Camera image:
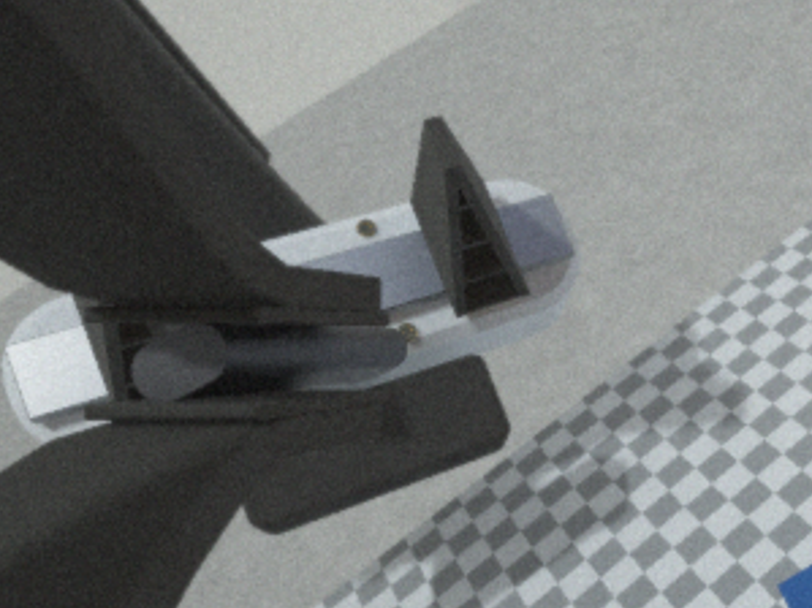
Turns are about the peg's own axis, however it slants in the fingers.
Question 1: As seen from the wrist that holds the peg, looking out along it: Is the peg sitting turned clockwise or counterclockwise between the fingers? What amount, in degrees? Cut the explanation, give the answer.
27° counterclockwise
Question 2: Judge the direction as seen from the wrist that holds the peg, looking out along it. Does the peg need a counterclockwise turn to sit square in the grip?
no
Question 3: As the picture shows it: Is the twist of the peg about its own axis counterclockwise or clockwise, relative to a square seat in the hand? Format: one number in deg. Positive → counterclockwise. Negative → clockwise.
+27
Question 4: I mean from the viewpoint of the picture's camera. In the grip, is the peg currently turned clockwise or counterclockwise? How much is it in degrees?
27° counterclockwise
